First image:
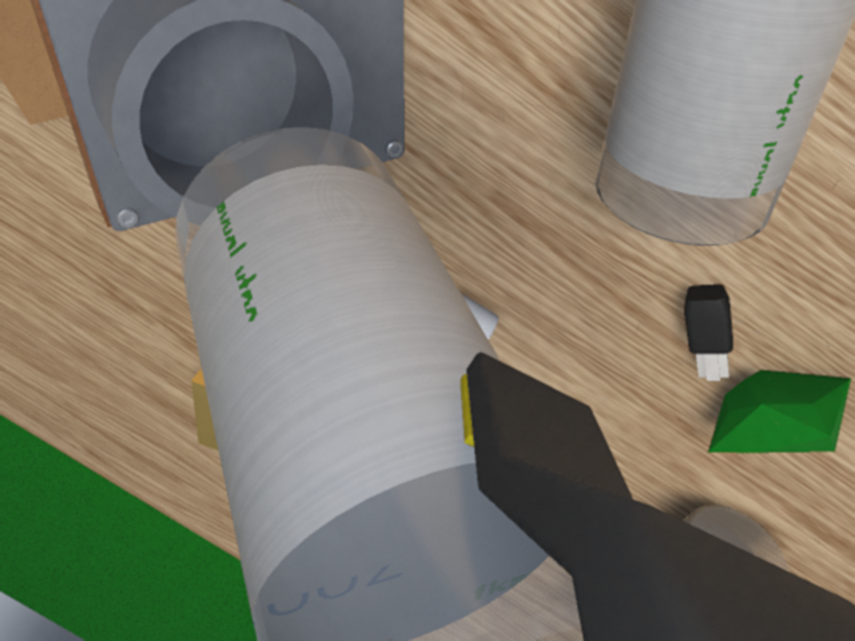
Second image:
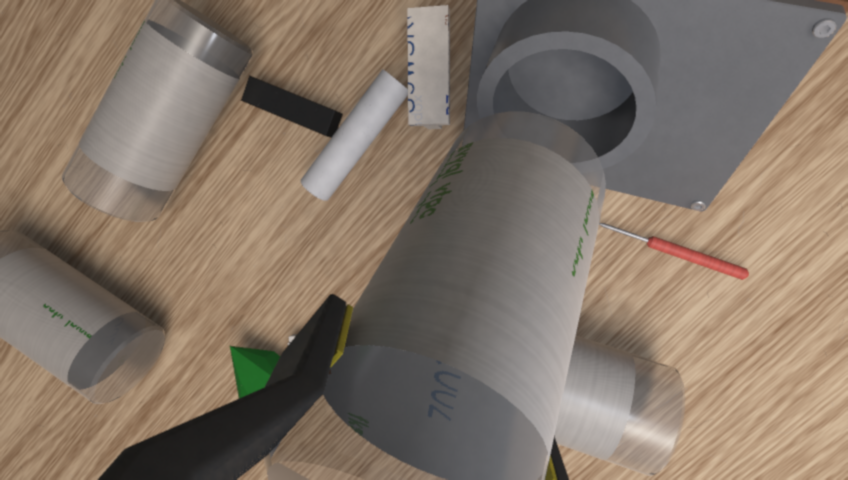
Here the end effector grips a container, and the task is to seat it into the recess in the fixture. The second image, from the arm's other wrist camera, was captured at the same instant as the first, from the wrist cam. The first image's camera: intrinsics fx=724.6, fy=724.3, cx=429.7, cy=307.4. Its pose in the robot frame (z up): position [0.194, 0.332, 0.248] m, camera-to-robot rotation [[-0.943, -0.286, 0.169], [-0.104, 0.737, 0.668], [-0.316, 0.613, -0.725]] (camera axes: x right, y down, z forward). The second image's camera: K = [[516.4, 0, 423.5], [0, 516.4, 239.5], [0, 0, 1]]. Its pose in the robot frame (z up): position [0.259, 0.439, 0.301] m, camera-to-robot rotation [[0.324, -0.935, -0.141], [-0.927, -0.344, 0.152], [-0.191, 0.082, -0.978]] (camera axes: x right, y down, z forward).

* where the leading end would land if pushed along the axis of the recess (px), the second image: (545, 100)
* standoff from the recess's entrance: 45.2 mm
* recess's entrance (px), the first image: (242, 121)
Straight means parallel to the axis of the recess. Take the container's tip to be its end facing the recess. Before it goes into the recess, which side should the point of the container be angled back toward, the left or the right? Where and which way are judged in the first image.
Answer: It should be angled back toward the left.
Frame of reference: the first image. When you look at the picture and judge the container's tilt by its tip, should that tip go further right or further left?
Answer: The tip should go further left.
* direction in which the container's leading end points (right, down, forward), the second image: [0.36, -0.65, 0.66]
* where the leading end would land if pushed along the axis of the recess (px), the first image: (232, 146)
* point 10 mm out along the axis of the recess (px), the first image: (254, 135)
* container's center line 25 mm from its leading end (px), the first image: (315, 286)
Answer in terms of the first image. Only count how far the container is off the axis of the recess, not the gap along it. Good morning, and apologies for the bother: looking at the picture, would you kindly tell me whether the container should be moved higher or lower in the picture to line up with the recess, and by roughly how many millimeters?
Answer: Higher, by 7.0 mm
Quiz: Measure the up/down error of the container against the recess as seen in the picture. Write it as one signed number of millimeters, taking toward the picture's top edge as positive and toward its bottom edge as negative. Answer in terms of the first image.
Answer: -7.0 mm
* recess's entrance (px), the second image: (561, 111)
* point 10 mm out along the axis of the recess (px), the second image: (557, 127)
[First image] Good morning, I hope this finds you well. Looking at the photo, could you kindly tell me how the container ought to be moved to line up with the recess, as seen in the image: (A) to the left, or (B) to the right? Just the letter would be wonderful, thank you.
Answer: B
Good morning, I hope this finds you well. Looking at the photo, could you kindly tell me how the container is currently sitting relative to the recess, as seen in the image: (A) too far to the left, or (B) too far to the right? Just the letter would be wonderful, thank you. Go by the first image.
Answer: A
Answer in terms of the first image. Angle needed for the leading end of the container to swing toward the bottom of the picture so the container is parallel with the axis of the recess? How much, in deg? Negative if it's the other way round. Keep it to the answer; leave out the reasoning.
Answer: 4
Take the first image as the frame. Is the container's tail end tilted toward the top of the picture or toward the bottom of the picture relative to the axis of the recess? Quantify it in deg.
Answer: 4 degrees down
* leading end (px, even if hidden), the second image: (523, 180)
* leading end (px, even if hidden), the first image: (290, 223)
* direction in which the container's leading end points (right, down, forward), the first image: [-0.35, -0.66, 0.66]
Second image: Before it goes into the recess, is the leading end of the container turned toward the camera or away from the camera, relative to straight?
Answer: away
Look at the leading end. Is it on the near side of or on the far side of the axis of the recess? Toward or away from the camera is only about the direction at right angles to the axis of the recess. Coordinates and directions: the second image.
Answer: near side
